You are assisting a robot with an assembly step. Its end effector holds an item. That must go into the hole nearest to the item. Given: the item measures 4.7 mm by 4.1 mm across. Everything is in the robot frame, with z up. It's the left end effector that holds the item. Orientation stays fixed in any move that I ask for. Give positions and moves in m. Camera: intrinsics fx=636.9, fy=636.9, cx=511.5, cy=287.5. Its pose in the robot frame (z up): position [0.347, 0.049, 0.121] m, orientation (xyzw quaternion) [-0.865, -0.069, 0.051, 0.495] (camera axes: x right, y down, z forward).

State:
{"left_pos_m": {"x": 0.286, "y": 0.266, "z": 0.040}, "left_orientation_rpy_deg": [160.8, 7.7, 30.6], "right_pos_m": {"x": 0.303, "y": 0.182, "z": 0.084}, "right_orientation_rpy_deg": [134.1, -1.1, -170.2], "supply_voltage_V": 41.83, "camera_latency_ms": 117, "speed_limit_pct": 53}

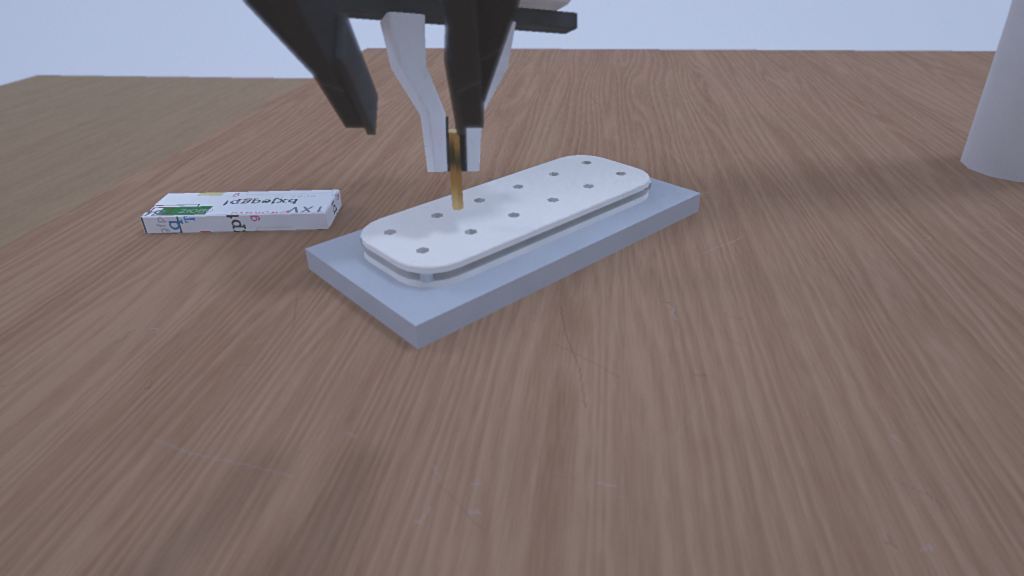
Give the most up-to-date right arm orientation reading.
[134.1, -1.1, -170.2]
